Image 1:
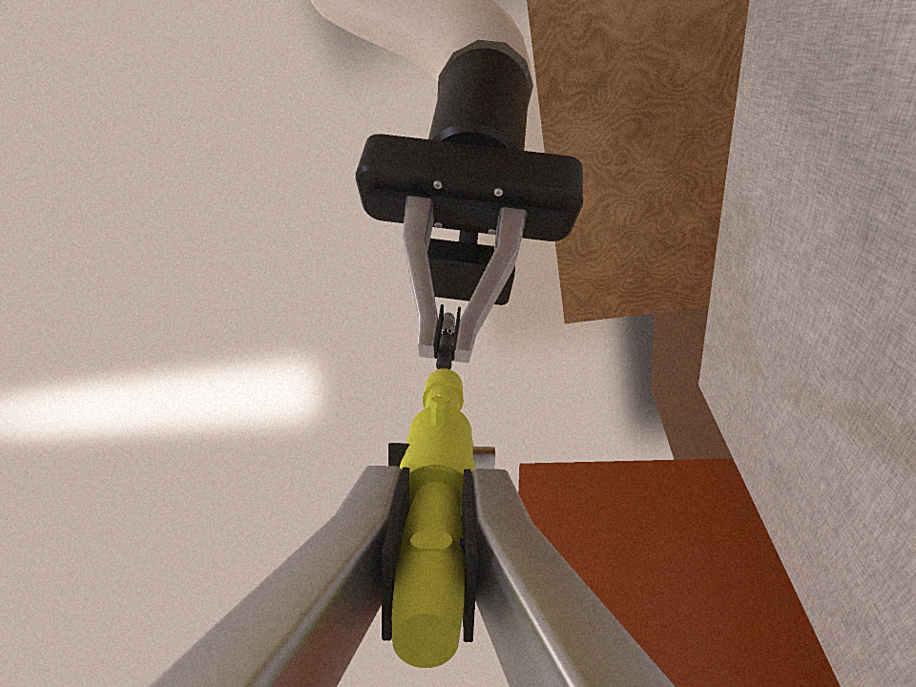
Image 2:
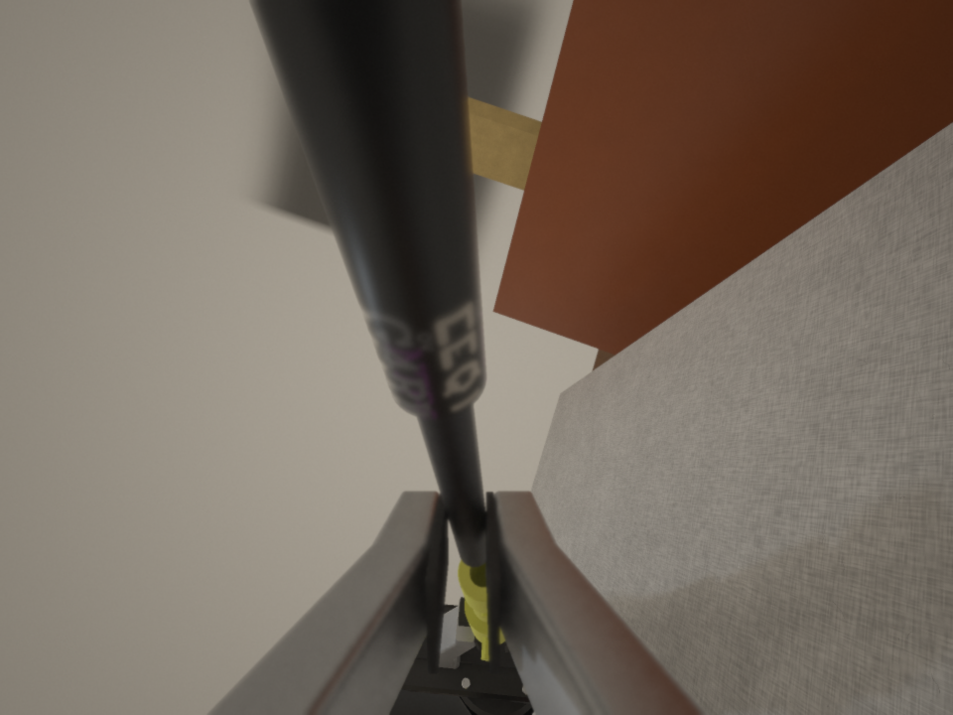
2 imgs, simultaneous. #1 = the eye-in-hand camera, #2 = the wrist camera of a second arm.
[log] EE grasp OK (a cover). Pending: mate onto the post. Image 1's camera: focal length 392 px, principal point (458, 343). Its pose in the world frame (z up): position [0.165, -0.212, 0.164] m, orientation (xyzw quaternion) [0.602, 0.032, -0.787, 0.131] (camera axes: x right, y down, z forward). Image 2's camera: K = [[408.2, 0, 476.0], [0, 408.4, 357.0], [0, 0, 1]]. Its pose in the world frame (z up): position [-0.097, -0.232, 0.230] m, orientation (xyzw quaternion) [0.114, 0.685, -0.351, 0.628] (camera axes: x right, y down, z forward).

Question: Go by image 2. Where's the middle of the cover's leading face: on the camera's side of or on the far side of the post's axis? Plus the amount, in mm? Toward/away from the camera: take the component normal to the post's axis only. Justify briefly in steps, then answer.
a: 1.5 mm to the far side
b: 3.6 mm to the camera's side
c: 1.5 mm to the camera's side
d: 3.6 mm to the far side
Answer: Image 2: leading end at (483, 571), post at (474, 552)
Image 1: leading end at (444, 386), post at (443, 365)
Let g be the gap along the axis, d the offset away from image 2's camera, and s the offset to the right in image 2
s ≈ 1.2 mm
In image 2 it looks 5.3 mm out along the axis: 0.29 g - 0.96 d + 0.02 s = 5.3
In image 1 it looks 7.9 mm out along the axis: 0.27 g + 0.94 d + 0.22 s = 7.9
Solving: g = 23.1 mm, d = 1.5 mm
So: a
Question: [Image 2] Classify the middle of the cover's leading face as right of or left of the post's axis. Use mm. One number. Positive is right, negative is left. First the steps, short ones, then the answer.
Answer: Leading end at (483, 571), post at (474, 552)
Gap along the axis ≈ 23.5 mm
Pushed straight on, it lands at (478, 544)
Its miss has a component of 5.0 px right
Scale that way ≈ 4.33 px/mm
Offset = 5.0 / 4.33 = 1.2 mm
So: 1.2
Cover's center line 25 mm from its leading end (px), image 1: (442, 410)
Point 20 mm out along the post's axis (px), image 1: (442, 379)
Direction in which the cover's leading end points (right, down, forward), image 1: [-0.01, -0.21, 0.98]
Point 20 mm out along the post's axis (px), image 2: (479, 575)
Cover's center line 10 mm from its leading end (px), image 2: (485, 581)
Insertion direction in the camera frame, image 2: [-0.06, -0.66, -0.75]
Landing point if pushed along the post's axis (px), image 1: (445, 369)
